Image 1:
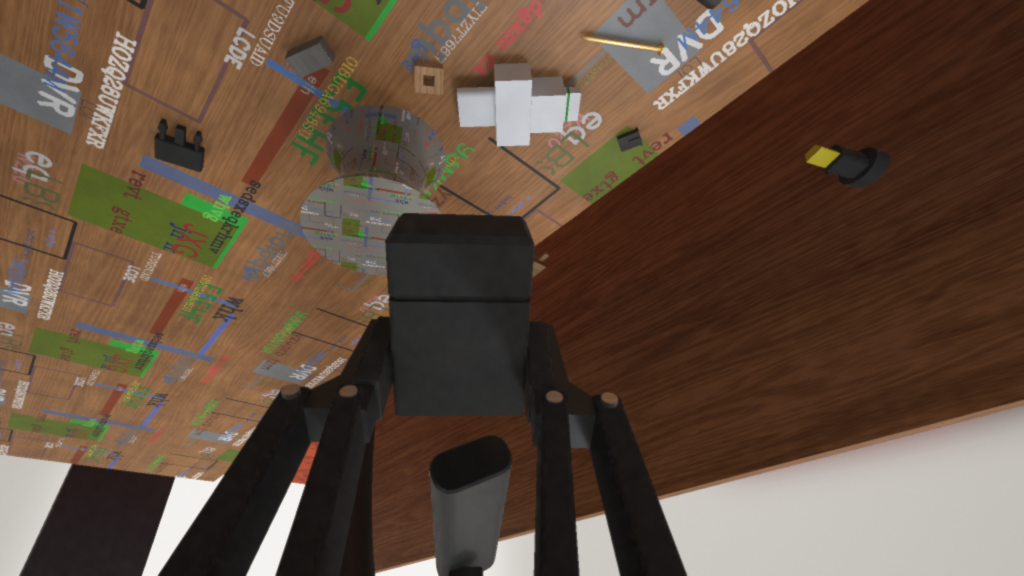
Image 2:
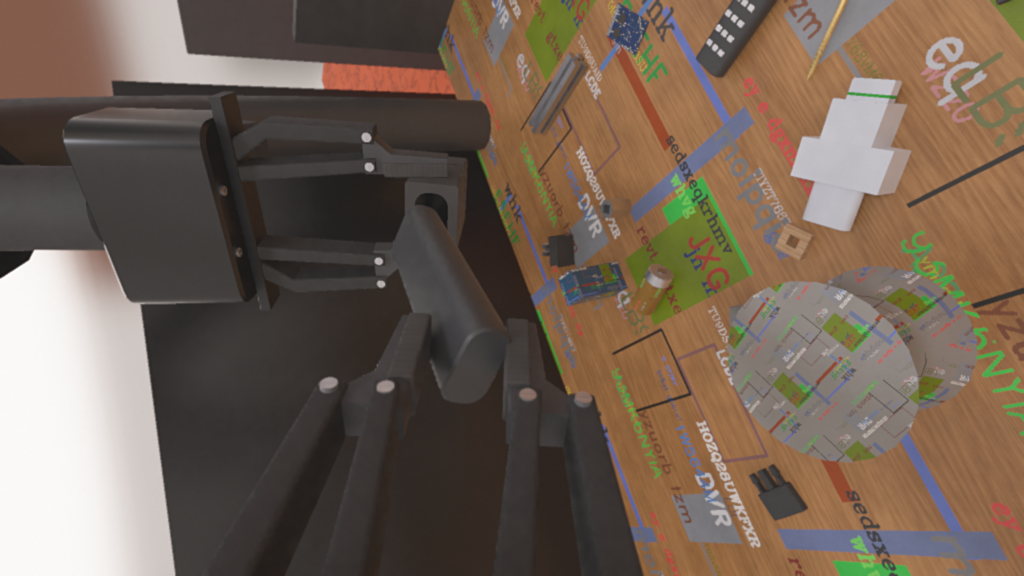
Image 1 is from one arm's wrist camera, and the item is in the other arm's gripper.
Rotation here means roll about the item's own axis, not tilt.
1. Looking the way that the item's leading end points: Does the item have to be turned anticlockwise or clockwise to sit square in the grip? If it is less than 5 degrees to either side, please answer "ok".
Anticlockwise
